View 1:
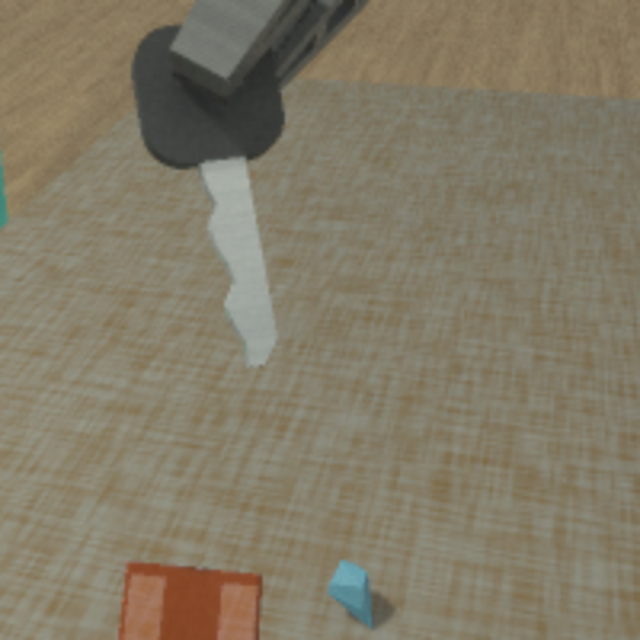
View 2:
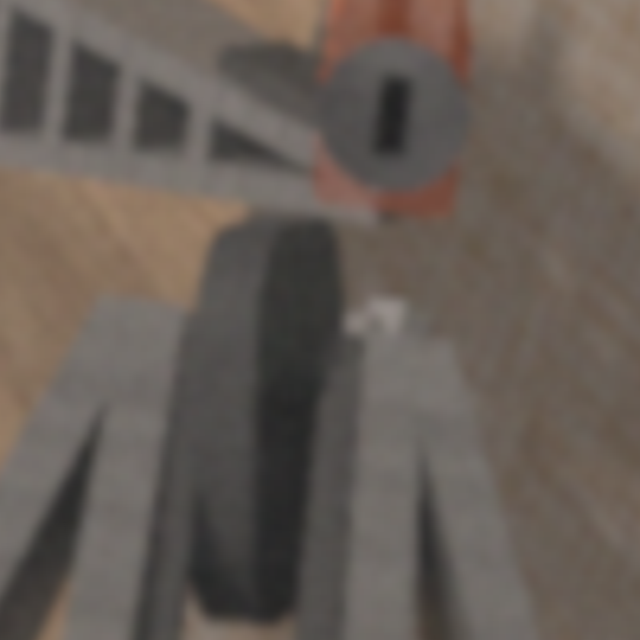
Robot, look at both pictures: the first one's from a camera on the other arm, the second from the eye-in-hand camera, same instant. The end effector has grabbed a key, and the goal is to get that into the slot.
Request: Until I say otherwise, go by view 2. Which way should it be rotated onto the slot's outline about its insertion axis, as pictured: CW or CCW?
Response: CW
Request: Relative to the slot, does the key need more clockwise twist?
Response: Yes.
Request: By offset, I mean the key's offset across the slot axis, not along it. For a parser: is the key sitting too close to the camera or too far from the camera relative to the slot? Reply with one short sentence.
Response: It is too far from the camera.
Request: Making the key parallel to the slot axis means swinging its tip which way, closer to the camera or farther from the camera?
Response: closer
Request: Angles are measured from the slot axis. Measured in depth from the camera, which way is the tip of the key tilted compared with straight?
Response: Away from the camera
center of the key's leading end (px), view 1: (256, 366)
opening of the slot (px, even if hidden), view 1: (194, 574)
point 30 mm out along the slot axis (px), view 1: (217, 324)
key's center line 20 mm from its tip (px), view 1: (228, 211)
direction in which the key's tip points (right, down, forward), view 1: [0.17, 0.97, -0.18]
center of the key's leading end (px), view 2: (414, 329)
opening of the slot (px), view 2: (392, 115)
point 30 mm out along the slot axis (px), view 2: (392, 273)
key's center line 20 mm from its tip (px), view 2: (343, 368)
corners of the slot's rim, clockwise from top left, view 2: (380, 72), (413, 76), (404, 158), (371, 154)
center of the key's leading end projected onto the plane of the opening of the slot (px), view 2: (412, 185)
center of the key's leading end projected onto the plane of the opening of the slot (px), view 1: (239, 581)
